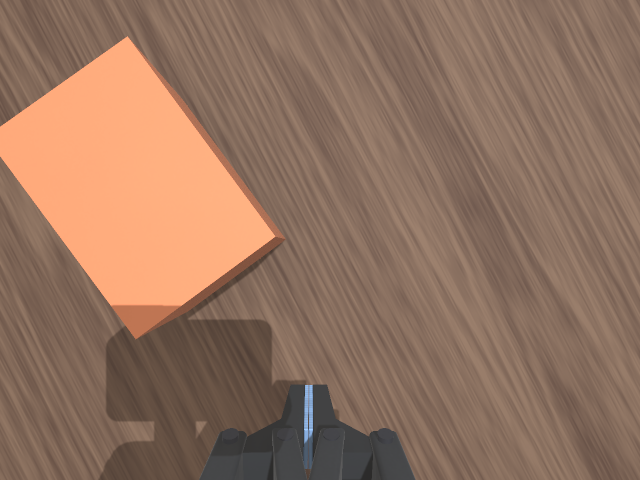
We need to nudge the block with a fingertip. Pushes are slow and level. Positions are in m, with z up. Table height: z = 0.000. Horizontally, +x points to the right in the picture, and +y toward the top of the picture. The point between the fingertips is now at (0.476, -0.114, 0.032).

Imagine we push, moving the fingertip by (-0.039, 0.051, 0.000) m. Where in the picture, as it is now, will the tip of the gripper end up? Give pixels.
(196, 256)

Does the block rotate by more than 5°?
No.

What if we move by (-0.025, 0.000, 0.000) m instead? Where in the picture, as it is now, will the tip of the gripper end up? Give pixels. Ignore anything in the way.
(237, 402)

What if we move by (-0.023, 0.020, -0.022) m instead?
(250, 330)
